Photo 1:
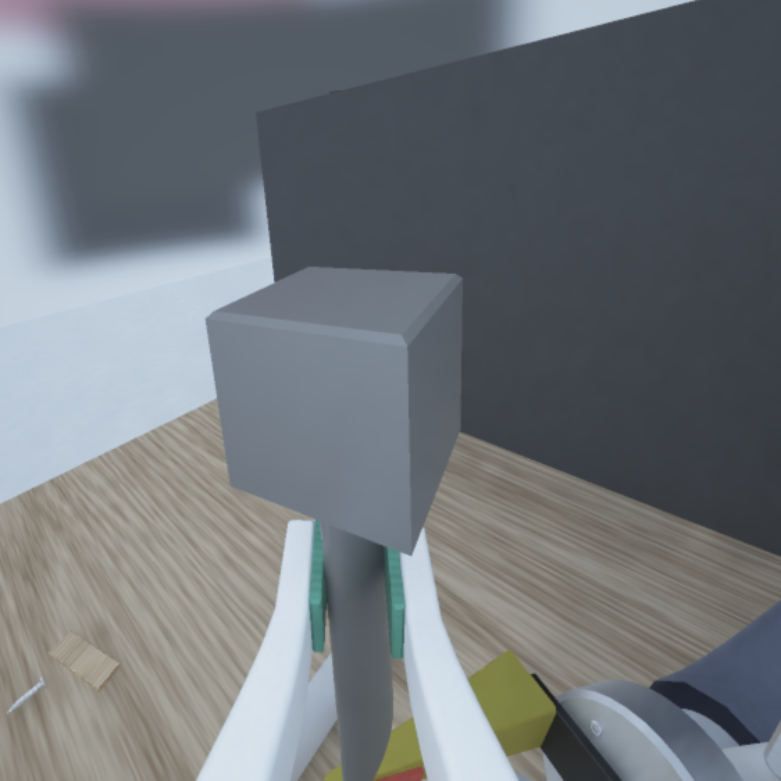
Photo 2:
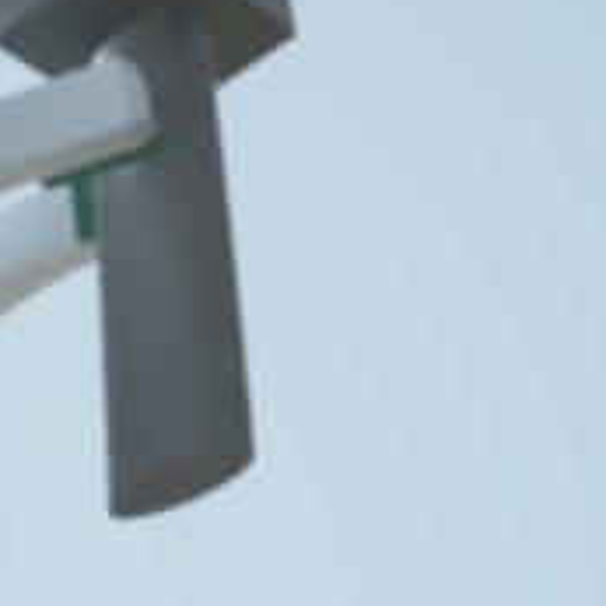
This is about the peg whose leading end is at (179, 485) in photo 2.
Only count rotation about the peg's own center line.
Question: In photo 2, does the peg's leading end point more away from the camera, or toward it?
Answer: toward

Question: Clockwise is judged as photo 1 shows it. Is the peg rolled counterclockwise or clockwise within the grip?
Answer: clockwise

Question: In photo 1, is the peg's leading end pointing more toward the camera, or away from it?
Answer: away

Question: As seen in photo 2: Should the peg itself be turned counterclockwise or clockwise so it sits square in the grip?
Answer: clockwise
